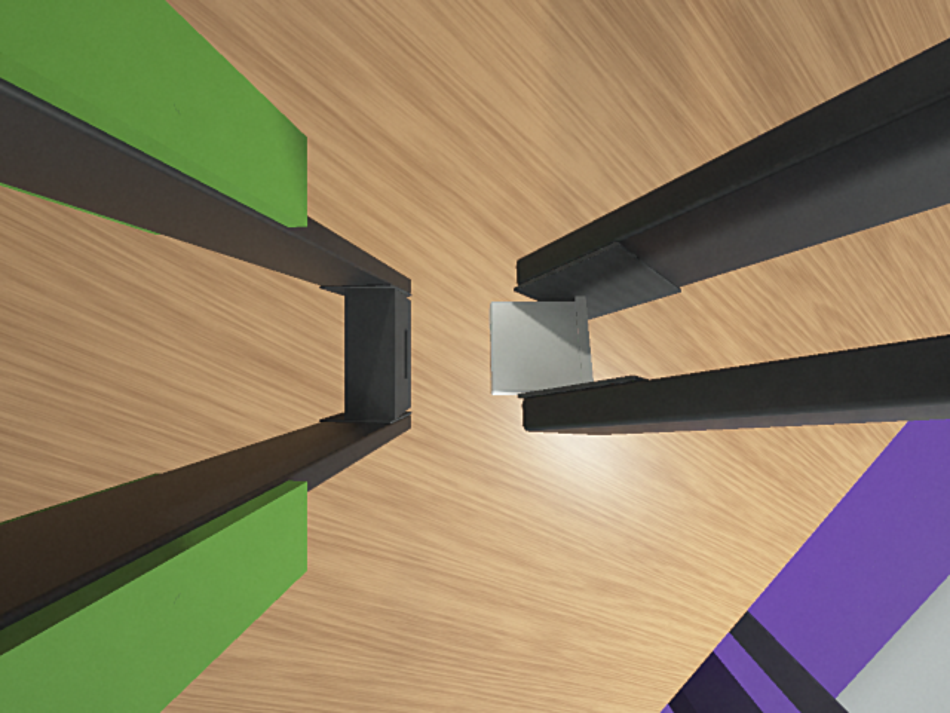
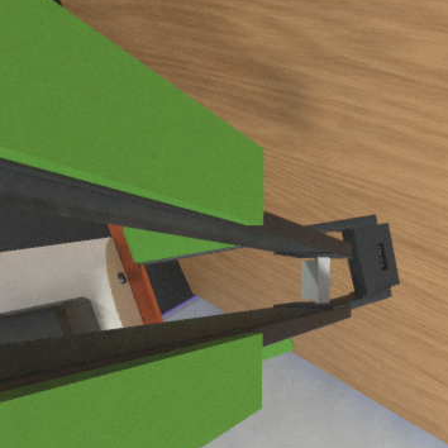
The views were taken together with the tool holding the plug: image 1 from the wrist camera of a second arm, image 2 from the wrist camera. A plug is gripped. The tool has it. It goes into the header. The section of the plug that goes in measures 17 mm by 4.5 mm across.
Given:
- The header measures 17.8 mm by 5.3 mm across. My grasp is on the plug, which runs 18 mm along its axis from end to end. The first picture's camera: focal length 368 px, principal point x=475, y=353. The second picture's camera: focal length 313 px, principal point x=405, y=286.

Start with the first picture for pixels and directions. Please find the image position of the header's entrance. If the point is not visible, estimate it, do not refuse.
x=406, y=353
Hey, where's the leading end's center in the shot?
x=490, y=348
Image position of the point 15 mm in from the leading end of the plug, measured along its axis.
x=571, y=347
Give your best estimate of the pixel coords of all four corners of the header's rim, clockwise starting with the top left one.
x=404, y=328, x=407, y=329, x=407, y=378, x=404, y=379
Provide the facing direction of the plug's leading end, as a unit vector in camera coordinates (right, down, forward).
[-1.00, 0.00, -0.02]
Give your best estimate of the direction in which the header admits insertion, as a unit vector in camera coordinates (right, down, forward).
[-1.00, 0.00, 0.01]
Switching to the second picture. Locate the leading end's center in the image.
x=306, y=280
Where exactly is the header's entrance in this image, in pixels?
x=382, y=256
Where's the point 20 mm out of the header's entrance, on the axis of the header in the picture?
x=401, y=255
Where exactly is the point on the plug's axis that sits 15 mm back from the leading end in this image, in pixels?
x=321, y=280
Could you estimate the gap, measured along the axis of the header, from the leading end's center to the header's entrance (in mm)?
28.2 mm
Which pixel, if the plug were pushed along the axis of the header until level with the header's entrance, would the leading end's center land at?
x=285, y=279
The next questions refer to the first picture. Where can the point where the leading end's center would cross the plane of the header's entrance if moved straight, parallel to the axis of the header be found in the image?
x=338, y=348
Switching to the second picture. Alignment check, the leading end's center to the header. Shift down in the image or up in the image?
Up
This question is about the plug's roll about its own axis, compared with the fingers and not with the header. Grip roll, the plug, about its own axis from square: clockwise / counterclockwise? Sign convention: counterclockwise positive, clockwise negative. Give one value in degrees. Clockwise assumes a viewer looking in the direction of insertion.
0
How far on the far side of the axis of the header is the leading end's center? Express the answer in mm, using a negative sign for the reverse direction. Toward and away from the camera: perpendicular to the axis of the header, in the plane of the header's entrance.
-61.2
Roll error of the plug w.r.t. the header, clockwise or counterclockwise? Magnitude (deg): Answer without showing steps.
Clockwise, 15°
